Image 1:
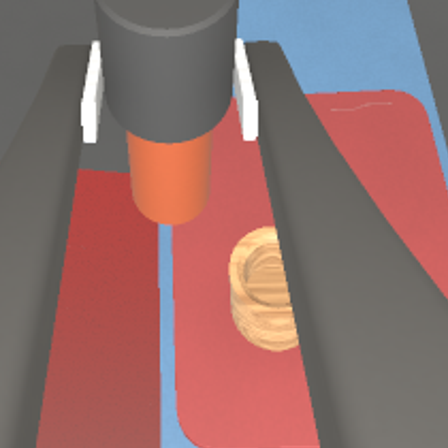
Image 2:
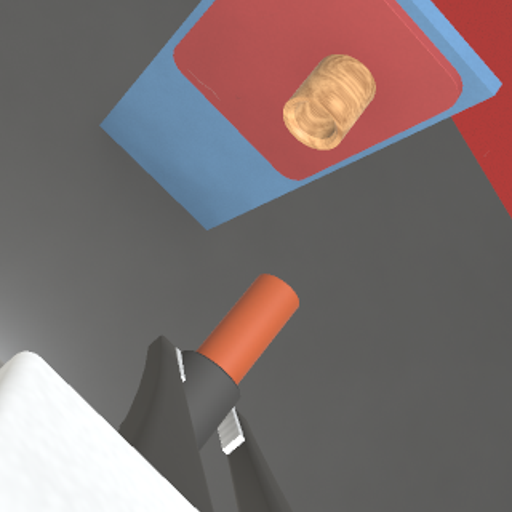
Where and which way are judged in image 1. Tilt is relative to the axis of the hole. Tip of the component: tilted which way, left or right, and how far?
3.2° to the left
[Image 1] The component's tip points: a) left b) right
a
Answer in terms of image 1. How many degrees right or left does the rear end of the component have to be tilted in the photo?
3.2° left.
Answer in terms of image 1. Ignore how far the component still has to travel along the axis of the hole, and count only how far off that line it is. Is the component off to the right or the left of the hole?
It's off to the left.
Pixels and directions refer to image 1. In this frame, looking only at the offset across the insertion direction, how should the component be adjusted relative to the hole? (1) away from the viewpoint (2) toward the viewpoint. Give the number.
1
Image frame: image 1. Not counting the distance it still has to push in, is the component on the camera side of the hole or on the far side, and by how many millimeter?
On the camera side, 6.2 mm.
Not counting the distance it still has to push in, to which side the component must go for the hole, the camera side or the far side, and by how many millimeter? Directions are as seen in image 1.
To the far side, 6.2 mm.
